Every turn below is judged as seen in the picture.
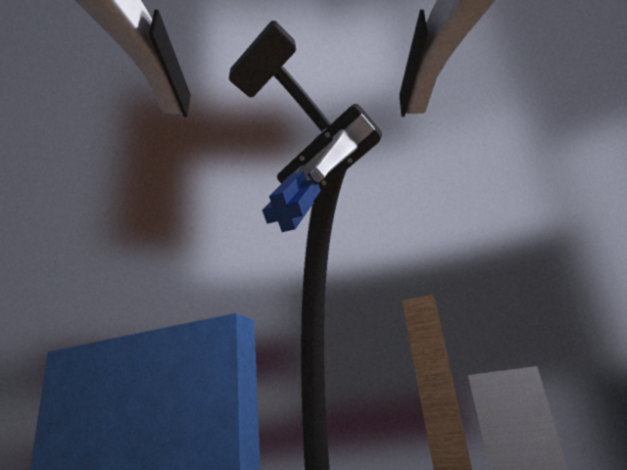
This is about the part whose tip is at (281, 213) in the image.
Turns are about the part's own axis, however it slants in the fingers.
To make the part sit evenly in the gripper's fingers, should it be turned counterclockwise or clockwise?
Counterclockwise
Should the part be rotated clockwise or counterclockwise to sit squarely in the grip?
Counterclockwise
